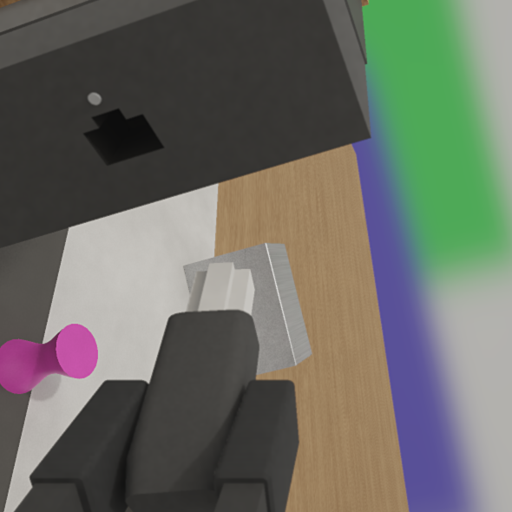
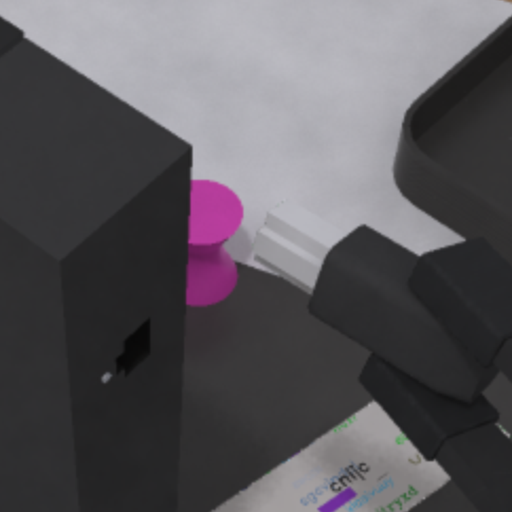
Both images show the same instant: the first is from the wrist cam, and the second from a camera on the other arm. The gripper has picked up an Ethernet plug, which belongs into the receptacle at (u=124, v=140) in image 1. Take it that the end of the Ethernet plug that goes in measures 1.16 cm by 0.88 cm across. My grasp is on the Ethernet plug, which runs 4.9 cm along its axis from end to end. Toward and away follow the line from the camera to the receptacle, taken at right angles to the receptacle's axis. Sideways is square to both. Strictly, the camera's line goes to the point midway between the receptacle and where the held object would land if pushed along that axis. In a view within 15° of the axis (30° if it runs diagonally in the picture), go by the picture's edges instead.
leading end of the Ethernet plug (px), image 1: (226, 279)
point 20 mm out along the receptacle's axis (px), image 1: (82, 203)
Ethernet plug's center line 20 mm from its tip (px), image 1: (211, 352)
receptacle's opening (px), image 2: (137, 347)
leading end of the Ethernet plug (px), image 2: (269, 228)
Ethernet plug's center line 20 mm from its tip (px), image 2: (357, 281)
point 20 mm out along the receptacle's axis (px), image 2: (221, 409)
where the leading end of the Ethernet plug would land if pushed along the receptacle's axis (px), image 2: (263, 224)
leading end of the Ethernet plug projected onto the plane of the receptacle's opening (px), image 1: (227, 275)
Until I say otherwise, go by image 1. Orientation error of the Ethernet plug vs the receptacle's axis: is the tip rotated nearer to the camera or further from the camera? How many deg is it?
nearer, 1°
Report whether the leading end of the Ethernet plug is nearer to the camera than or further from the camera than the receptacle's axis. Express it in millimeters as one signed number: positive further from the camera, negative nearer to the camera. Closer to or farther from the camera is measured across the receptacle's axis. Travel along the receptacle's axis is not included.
+23.5
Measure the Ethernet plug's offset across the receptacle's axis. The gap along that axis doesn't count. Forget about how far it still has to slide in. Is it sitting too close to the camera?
No
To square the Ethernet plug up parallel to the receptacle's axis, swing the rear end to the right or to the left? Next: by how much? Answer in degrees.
left, 2°
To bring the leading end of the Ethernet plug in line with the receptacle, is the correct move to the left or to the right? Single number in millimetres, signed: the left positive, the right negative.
+27.6
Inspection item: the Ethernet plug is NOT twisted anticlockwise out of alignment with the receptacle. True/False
True
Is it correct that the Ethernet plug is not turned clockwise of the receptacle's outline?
No
